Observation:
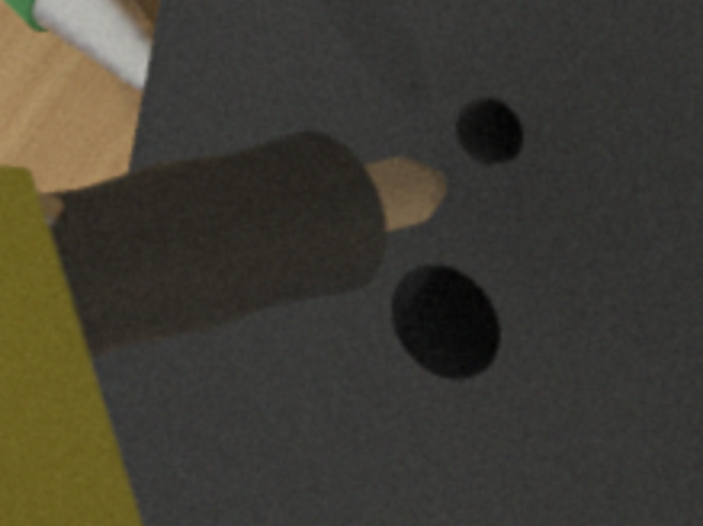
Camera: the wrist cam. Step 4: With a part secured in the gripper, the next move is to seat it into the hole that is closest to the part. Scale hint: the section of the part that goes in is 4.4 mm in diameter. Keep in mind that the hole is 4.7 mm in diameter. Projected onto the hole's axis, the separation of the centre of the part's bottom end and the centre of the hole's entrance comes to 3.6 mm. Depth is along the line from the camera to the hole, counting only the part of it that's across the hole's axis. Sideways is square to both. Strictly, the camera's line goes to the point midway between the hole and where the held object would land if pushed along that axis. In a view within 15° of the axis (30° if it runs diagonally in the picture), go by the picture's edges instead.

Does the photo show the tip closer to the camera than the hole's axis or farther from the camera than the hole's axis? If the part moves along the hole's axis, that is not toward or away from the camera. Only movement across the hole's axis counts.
Farther
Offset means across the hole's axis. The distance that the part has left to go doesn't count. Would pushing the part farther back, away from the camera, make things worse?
Yes
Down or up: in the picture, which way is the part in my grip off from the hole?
down
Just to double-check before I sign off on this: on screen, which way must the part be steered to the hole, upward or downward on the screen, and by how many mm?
Upward, 2.4 mm
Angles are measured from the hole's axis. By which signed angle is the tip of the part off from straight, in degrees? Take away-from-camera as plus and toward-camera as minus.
-13.7°
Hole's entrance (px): (489,131)
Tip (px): (432,183)
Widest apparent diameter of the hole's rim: 73 px
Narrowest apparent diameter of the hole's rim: 63 px
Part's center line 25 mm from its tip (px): (131,258)
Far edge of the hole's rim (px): (458,139)
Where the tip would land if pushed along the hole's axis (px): (461,176)
